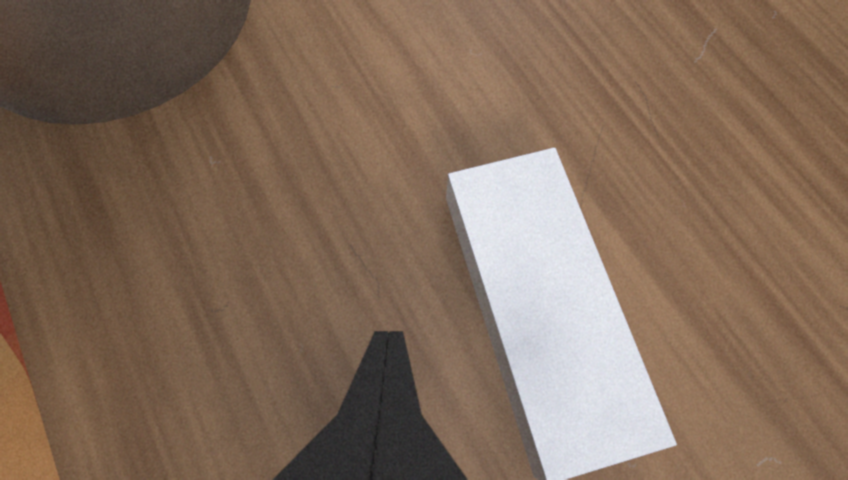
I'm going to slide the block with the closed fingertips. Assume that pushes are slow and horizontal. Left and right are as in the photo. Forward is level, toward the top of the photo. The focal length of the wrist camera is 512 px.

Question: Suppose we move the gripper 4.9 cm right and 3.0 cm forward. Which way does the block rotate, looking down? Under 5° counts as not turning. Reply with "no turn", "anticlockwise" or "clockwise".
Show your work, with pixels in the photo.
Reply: The push goes from (389, 346) to (546, 250).
In the photo, it goes mostly right.
The center of mass is at (544, 304). Projected to the push's height, it's at (547, 301).
The push's line passes above the center of mass.
Pushing right, above the center of mass, turns it clockwise.
Answer: clockwise

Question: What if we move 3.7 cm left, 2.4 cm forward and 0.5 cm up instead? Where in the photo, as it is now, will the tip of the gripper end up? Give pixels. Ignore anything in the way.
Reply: (266, 264)

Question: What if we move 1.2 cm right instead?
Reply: (430, 345)

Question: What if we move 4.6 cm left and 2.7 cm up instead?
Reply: (197, 330)
